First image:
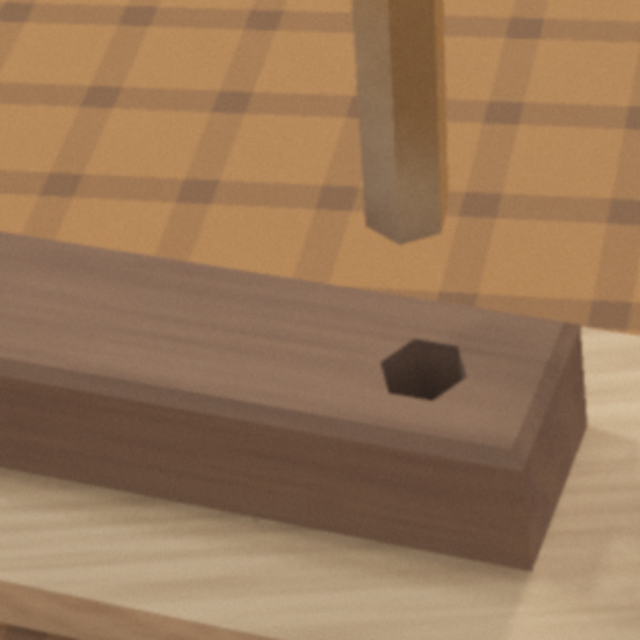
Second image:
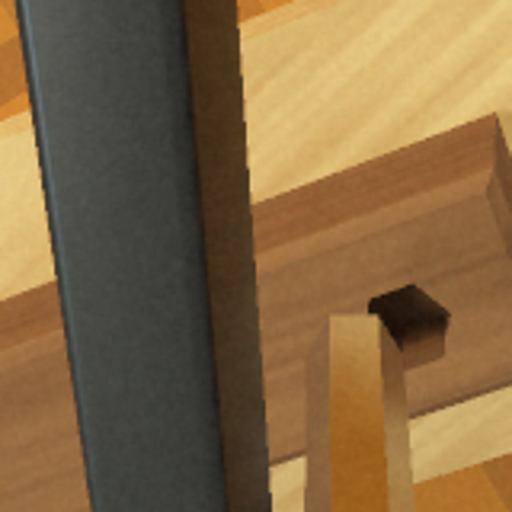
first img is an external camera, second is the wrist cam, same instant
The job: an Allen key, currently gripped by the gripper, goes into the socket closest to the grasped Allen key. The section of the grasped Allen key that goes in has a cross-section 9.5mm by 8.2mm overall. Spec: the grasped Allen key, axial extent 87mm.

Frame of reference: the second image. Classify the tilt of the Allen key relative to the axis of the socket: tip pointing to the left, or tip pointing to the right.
Left
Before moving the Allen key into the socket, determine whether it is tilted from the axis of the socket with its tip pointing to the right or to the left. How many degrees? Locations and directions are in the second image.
Left, 5°
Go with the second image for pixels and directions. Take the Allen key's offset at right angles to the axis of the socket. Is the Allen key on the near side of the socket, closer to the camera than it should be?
Yes
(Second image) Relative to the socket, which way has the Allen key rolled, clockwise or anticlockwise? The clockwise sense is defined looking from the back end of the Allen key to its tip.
Clockwise
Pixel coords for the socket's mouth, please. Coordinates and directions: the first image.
(423, 369)
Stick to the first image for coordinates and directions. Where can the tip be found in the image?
(407, 218)
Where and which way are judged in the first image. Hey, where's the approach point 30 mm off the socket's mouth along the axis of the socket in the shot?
(395, 159)
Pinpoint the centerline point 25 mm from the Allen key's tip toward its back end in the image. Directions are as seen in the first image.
(399, 37)
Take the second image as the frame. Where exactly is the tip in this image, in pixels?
(354, 353)
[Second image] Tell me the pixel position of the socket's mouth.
(406, 328)
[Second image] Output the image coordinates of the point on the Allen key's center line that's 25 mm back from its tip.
(358, 479)
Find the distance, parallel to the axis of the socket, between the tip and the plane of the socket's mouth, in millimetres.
16.4 mm
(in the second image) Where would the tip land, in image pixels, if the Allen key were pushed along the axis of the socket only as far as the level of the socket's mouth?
(365, 283)
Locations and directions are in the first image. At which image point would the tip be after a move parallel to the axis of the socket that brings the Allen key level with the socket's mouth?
(421, 328)
